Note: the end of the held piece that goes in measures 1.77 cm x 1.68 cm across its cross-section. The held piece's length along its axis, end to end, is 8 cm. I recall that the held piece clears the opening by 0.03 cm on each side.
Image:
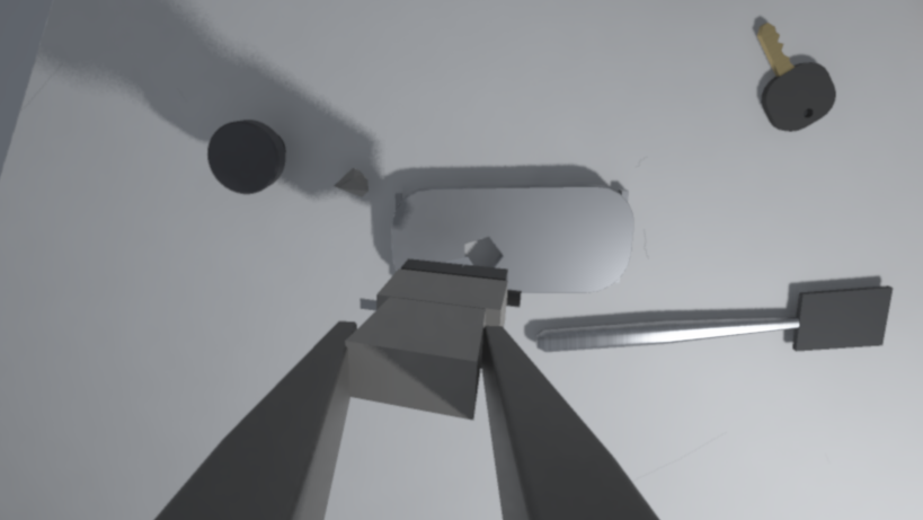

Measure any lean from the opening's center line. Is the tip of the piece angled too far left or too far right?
Too far right
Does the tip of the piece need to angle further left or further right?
Further left
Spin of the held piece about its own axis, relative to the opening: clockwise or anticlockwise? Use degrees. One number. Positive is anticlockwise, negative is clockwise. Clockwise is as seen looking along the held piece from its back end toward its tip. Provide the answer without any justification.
-2.0
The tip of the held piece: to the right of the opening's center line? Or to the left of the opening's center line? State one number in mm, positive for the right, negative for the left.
-11
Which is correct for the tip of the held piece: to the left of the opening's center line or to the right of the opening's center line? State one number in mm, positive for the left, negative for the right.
11
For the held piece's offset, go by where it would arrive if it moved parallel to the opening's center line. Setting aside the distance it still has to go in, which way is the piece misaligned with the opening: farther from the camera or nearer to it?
Nearer
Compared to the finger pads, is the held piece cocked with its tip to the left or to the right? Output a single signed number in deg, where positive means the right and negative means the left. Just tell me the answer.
13.3
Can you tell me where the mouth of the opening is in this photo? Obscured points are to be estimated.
(481, 256)
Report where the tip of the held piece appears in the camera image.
(460, 275)
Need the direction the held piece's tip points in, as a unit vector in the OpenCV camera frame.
[0.29, -0.28, 0.91]
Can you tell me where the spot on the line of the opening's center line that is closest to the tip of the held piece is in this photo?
(487, 276)
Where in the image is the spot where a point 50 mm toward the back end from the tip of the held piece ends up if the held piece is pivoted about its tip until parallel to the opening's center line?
(468, 332)
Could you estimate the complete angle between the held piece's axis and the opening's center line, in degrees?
13.1 degrees
